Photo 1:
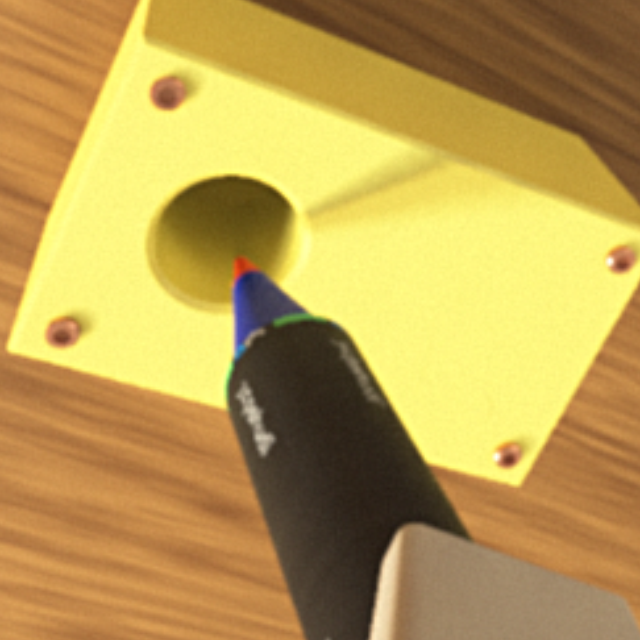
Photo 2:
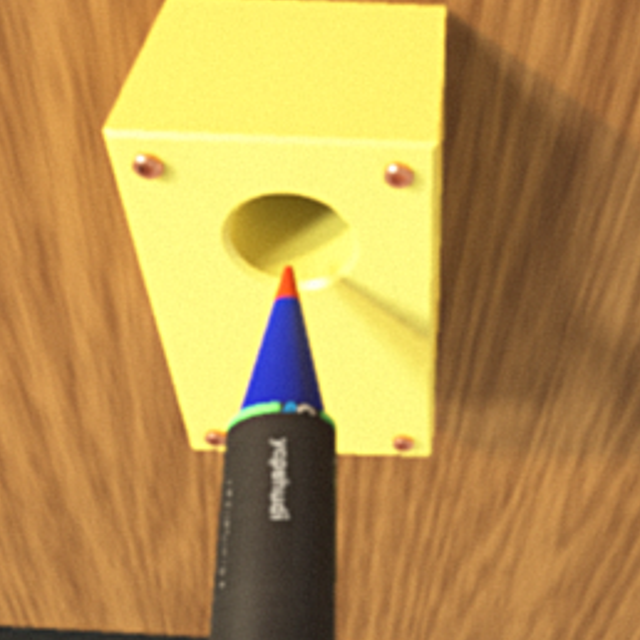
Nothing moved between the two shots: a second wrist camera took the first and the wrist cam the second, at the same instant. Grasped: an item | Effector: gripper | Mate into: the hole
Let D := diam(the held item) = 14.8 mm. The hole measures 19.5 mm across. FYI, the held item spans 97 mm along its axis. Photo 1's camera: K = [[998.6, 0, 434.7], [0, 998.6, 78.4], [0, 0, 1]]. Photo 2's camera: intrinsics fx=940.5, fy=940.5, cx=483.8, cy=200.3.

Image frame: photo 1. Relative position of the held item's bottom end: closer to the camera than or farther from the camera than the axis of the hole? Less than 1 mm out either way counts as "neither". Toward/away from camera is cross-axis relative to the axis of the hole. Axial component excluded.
neither
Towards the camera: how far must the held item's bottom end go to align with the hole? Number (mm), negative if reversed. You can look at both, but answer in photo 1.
0.4
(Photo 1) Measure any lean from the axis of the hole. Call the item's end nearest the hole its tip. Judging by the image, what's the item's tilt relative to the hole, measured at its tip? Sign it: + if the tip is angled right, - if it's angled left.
-10°
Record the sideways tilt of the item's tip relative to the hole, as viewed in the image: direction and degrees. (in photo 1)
Left, 10°
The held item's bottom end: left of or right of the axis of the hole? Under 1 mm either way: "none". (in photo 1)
Right
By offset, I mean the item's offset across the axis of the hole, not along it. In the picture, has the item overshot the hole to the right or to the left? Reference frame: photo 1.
It has overshot to the right.
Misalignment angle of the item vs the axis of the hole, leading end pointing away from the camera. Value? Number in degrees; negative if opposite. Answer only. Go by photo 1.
2
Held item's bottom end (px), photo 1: [240, 261]
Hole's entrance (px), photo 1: [229, 244]
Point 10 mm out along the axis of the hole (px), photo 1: [231, 284]
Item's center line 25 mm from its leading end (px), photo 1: [289, 368]
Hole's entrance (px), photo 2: [290, 243]
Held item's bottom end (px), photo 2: [288, 267]
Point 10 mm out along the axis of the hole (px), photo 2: [280, 291]
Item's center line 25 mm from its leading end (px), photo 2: [282, 417]
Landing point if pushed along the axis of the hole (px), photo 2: [292, 249]
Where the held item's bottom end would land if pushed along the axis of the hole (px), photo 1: [239, 246]
